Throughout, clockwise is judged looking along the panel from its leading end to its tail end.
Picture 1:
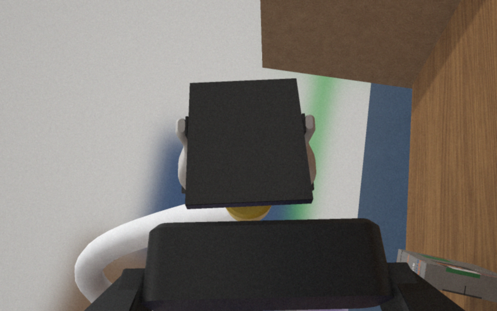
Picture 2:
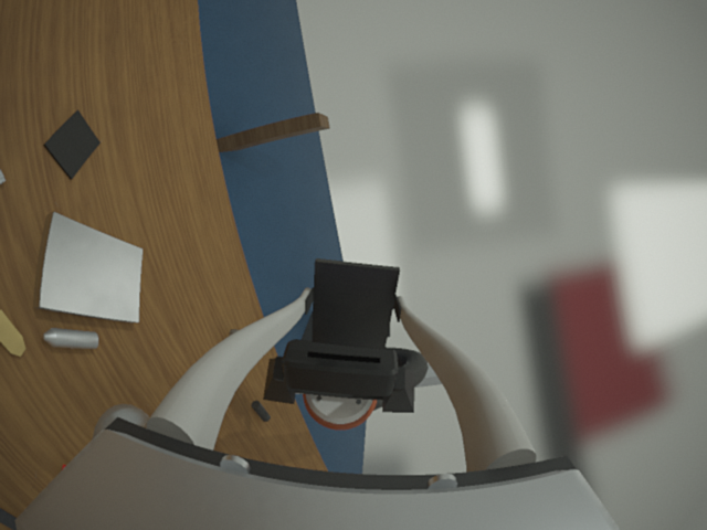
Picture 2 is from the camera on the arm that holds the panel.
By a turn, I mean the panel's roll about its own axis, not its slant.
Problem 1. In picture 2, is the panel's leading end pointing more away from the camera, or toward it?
Away
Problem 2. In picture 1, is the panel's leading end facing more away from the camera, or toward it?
Toward
